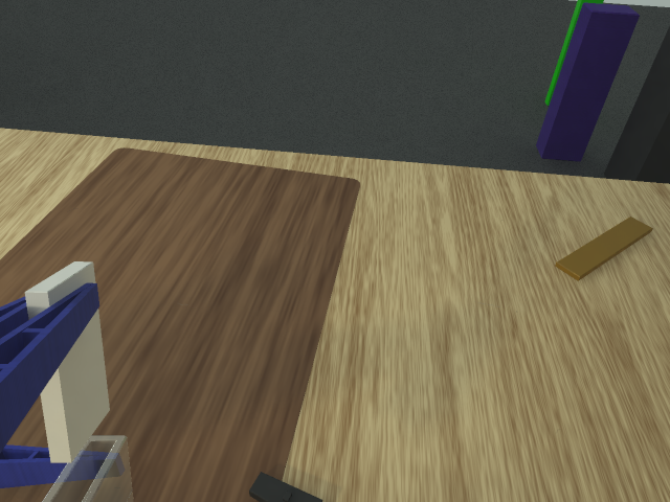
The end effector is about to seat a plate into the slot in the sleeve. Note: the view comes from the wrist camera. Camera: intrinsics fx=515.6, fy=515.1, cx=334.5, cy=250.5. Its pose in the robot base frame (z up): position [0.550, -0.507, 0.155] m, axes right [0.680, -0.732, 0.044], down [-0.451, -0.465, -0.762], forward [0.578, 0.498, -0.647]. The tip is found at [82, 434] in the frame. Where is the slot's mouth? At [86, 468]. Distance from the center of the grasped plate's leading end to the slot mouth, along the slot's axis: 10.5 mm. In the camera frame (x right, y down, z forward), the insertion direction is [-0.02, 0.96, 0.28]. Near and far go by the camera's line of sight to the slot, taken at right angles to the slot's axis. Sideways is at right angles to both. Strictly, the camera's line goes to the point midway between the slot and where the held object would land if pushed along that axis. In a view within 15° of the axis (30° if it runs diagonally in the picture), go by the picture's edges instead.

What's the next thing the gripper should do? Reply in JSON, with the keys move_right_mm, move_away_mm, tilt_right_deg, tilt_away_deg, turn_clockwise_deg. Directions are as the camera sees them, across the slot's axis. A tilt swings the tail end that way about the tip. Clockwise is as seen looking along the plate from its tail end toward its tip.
{"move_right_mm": -0.3, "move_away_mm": 0.3, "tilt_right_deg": 0, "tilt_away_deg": 0, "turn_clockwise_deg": -3}

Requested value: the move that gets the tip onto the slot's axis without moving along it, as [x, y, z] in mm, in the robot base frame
[-0.2, 0.4, -0.1]

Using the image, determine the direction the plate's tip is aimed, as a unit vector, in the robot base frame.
[-0.29, -0.29, -0.91]

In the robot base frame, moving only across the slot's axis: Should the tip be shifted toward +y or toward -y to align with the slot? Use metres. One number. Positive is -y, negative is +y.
0.000

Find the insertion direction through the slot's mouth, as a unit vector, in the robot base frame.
[-0.29, -0.29, -0.91]

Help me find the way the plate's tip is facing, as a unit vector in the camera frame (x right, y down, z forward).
[-0.02, 0.96, 0.28]

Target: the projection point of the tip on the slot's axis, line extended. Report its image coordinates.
[81, 434]

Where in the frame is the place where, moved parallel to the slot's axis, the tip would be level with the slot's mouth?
[87, 469]

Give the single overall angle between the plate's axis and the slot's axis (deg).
0 degrees
